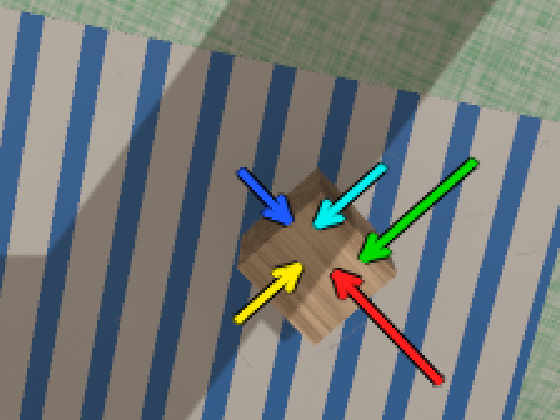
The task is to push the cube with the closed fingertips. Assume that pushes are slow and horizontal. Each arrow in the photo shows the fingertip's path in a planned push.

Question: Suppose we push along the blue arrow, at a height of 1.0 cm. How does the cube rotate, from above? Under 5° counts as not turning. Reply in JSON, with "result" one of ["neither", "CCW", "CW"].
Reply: {"result": "neither"}
